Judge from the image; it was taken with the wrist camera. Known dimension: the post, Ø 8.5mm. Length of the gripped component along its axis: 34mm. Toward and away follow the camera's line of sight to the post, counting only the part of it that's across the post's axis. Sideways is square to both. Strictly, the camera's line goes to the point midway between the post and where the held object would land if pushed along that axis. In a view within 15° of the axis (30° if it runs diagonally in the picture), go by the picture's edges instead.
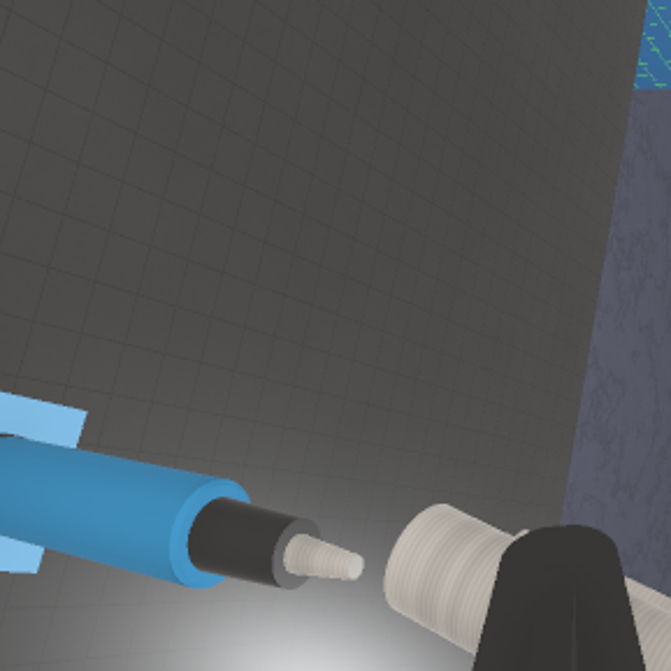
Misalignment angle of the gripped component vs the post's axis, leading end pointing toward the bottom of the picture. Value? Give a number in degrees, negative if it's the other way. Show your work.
Leading end at (421, 556)
10 mm back along its center line: (498, 596)
If it were straight, that would be at (504, 574)
The difference has a component of 22.5 px toward the bottom of the picture
At about 10.6 px/mm, that's 22.5 / 10.6 = 2.1 mm
Its back end leans asin(2.1 / 10) = 12° that way, so its leading end points toward the top of the picture
So: -12
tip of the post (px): (355, 567)
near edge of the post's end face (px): (348, 565)
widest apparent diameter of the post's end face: 26 px
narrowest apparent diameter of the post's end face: 14 px
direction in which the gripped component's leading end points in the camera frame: [-0.84, -0.26, 0.48]
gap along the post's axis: 7.0 mm
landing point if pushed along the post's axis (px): (367, 544)
